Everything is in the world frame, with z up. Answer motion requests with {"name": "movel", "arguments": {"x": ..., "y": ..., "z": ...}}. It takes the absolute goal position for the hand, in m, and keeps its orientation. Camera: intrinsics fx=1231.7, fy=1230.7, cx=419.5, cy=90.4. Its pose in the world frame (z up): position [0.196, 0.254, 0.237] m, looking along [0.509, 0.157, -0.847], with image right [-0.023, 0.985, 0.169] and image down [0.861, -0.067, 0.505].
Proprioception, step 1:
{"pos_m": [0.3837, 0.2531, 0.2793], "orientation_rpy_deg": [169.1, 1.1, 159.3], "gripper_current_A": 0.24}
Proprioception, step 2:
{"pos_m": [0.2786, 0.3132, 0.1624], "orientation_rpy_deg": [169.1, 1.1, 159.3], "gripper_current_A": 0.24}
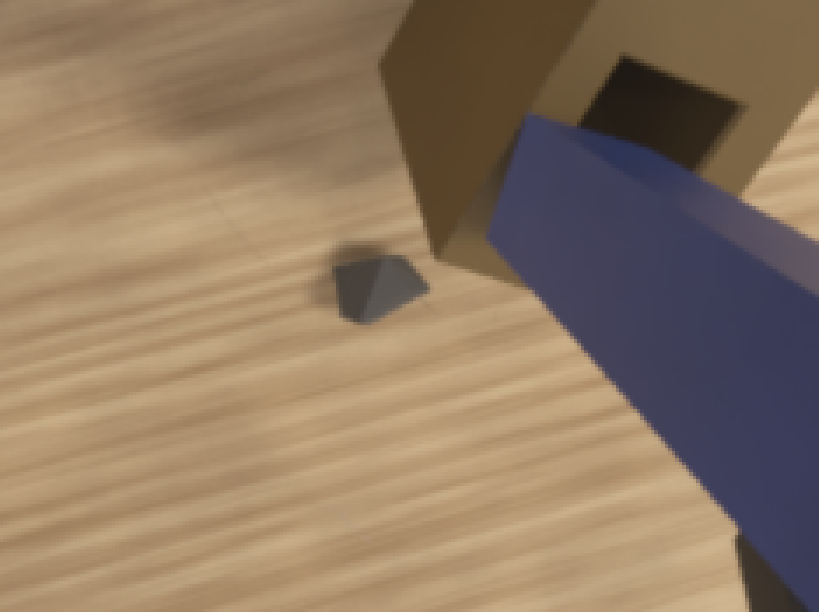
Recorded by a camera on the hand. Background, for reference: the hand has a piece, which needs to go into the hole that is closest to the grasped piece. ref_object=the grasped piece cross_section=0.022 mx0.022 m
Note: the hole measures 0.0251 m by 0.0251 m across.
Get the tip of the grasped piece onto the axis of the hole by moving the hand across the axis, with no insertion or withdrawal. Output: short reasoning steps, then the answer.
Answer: Now at [0.2786, 0.3132, 0.1624]
Move by [-0.0048, 0.0150, 0.0000]
x: 0.2786 - 0.0048 = 0.2738
y: 0.3132 + 0.0150 = 0.3282
z: 0.1624 + 0.0000 = 0.1624
Answer: {"name": "movel", "arguments": {"x": 0.2738, "y": 0.3282, "z": 0.1624}}
